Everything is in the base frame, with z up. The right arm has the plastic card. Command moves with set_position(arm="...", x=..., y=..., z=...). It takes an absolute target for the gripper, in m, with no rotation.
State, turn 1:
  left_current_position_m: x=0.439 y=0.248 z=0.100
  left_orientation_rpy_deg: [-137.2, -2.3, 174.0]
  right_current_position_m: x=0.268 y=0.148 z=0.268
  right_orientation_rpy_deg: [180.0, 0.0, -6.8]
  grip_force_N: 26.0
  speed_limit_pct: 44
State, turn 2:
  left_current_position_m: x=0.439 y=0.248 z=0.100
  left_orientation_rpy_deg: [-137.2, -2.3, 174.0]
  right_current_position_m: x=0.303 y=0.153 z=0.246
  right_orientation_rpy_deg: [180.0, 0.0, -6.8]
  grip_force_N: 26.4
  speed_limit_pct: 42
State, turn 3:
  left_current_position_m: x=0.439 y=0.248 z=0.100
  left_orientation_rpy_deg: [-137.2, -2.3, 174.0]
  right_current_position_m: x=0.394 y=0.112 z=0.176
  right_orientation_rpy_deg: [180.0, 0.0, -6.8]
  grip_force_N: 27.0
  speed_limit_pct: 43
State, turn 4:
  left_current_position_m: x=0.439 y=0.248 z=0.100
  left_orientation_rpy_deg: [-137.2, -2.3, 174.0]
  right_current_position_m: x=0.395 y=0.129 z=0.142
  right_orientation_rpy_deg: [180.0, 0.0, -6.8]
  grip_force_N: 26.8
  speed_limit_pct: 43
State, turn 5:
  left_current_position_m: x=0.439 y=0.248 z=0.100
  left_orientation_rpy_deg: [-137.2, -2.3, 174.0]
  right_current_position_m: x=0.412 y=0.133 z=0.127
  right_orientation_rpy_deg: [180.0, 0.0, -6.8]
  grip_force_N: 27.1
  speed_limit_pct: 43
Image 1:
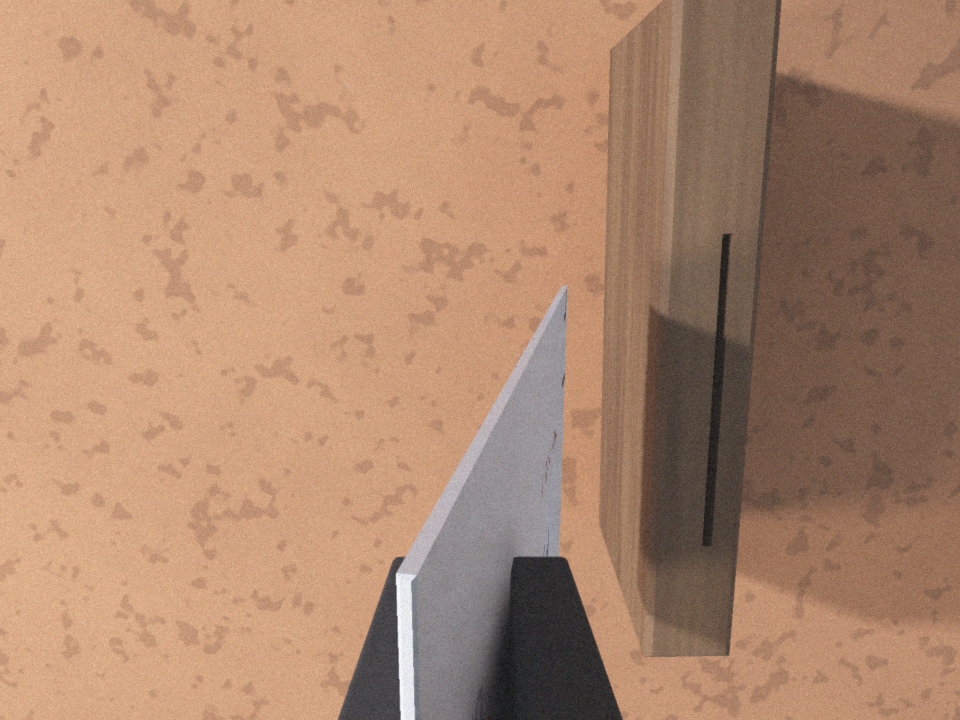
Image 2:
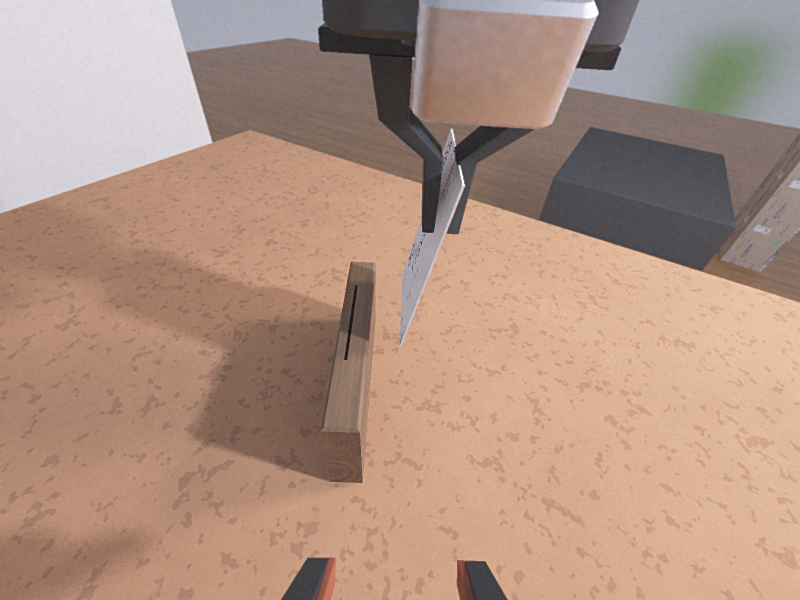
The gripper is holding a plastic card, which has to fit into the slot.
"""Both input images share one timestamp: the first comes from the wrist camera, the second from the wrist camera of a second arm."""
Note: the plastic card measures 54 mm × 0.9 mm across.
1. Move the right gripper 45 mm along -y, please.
set_position(arm="right", x=0.412, y=0.088, z=0.127)

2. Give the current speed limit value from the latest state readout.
43%
